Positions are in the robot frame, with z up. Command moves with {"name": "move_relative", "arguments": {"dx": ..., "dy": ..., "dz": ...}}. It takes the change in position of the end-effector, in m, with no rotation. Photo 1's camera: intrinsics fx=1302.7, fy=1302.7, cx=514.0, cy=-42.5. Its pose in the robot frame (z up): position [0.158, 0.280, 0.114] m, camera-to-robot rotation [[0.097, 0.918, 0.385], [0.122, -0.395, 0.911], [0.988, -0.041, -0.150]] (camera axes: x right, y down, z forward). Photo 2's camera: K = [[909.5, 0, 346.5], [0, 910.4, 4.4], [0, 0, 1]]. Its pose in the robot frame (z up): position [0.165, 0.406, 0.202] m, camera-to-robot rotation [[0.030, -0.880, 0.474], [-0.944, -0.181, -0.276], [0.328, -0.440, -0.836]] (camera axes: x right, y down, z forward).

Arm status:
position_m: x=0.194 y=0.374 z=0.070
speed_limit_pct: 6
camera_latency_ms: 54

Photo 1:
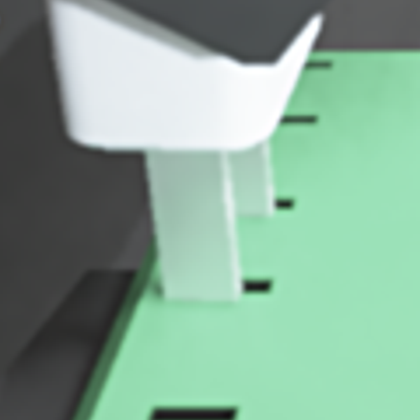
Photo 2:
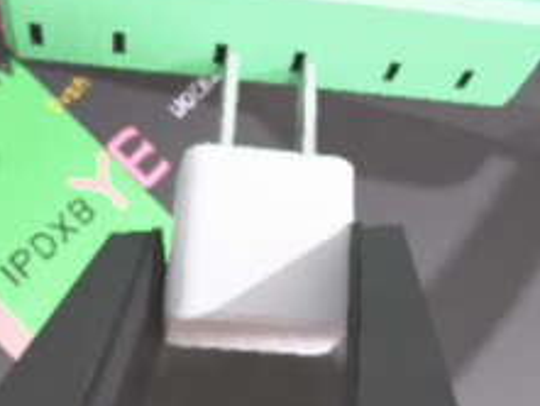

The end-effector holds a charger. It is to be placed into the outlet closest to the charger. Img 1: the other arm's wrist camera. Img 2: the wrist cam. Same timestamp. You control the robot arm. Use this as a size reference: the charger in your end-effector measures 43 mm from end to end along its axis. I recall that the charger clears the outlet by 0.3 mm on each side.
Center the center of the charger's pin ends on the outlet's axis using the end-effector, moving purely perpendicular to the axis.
{"name": "move_relative", "arguments": {"dx": 0.000, "dy": 0.002, "dz": 0.002}}
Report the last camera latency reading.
54 ms
